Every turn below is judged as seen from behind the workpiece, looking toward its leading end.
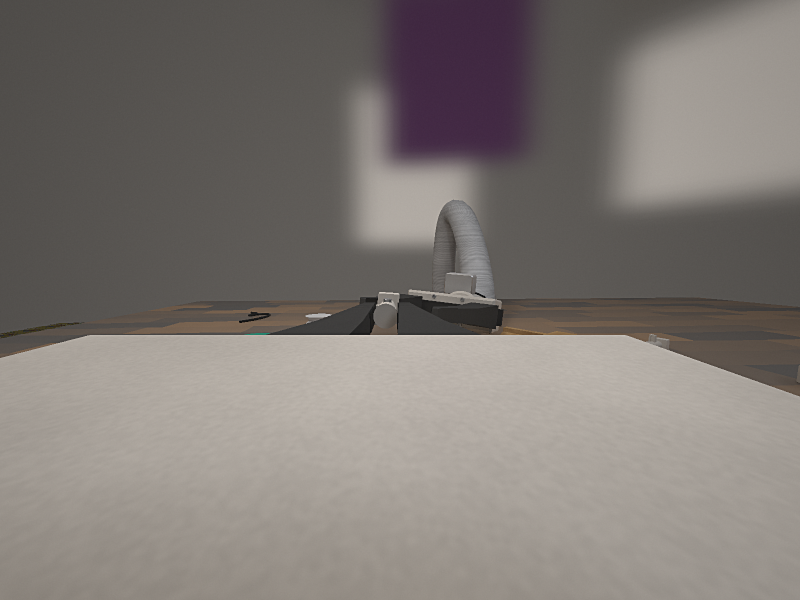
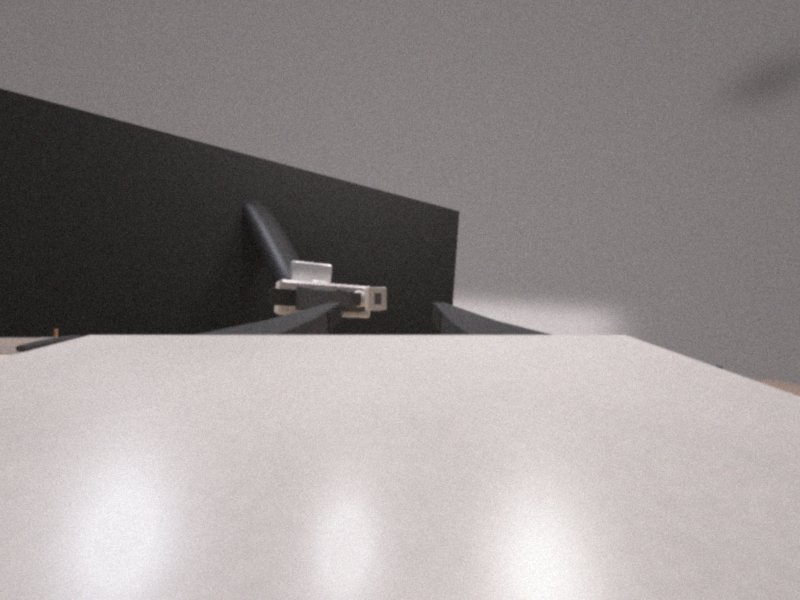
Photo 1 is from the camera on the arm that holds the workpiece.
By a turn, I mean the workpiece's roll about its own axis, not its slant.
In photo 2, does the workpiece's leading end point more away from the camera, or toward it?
toward

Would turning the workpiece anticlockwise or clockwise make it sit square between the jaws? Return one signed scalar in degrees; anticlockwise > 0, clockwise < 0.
4.0
